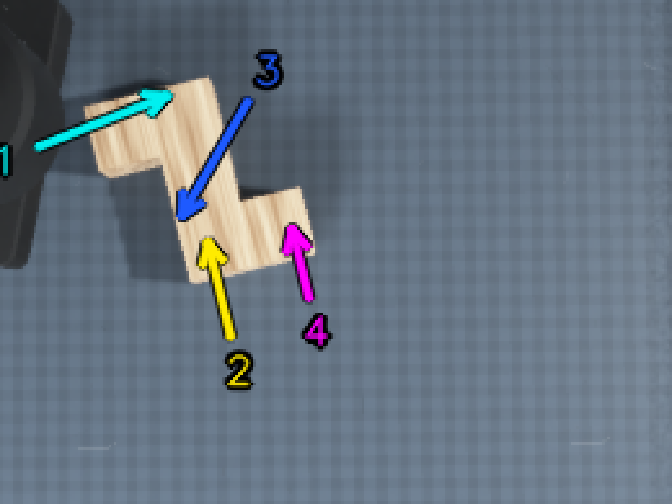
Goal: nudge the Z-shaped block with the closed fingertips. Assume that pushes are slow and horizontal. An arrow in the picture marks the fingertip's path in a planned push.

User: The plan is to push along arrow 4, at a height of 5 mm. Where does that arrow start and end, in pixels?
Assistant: From (309, 298) to (292, 229)

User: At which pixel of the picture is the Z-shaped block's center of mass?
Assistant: (202, 182)

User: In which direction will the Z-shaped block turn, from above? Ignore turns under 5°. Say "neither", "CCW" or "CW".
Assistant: CCW
